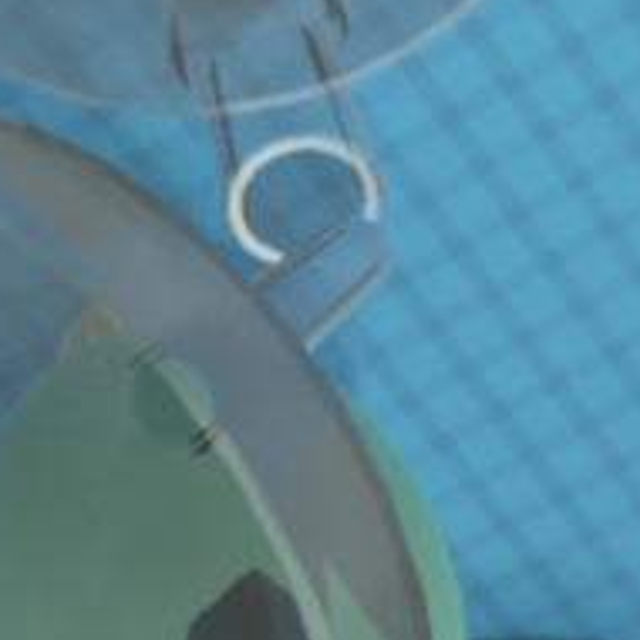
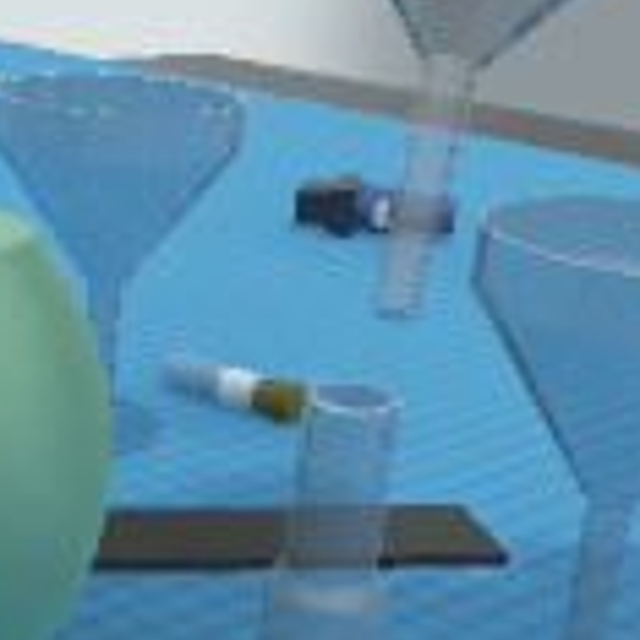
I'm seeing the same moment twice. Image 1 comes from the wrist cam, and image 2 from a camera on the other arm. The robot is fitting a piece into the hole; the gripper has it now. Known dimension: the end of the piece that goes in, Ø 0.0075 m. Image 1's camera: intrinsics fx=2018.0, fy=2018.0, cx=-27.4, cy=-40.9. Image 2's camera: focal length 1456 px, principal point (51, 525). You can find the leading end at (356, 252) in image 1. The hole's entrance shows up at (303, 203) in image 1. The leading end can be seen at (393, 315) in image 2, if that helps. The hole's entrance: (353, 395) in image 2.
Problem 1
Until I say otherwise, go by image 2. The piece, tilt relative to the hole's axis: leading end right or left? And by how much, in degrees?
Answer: 5 degrees left

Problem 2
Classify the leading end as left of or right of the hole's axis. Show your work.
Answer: Leading end at (393, 315), hole at (353, 395)
Gap along the axis ≈ 12.6 mm
Pushed straight in, it lands at (379, 401)
Its miss has a component of 27.2 px right
Scale that way ≈ 7.22 px/mm
Offset = 27.2 / 7.22 = 3.8 mm
Answer: right

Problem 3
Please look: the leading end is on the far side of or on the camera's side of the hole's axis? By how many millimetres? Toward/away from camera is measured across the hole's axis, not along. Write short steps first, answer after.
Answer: Image 2: leading end at (393, 315), hole at (353, 395)
Image 1: leading end at (356, 252), hole at (303, 203)
Let g be the gap along the axis, d the offset away from image 2's camera, and s the offset to the right in image 2
s ≈ 3.8 mm
In image 2 it looks 11.6 mm out along the axis: 0.95 g + 0.33 d = 11.6
In image 1 it looks 3.1 mm across the axis (right is positive): -0.83 d + 0.56 s = 3.1
Solving: g = 12.6 mm, d = -1.2 mm
Answer: 1.2 mm to the camera's side

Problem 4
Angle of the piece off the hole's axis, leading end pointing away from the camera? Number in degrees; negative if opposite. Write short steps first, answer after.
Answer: If it were straight, the piece would be seen about 74° from end-on
It's seen about 107° from end-on
Its tail end leans 107 - 74 = 33° away from the camera, so its leading end points towards the camera
Answer: -33
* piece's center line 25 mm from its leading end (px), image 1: (239, 347)
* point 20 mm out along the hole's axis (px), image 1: (340, 339)
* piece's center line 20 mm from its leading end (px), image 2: (424, 179)
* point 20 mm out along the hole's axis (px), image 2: (372, 258)
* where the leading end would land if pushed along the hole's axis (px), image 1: (331, 170)

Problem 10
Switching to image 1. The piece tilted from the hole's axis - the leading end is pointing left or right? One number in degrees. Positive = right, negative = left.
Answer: 23

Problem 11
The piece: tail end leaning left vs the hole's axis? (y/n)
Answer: yes
